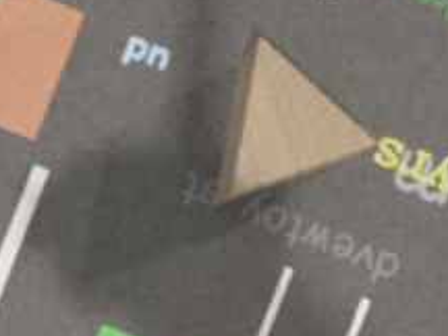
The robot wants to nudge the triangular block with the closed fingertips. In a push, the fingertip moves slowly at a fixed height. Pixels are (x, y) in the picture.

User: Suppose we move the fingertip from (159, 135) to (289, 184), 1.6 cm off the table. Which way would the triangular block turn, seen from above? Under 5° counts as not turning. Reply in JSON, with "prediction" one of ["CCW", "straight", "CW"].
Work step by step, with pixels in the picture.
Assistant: In the picture, it goes mostly right.
The center of mass is at (277, 134).
The push's line passes below the center of mass.
Pushing right, below the center of mass, turns it counterclockwise.
Answer: {"prediction": "CCW"}
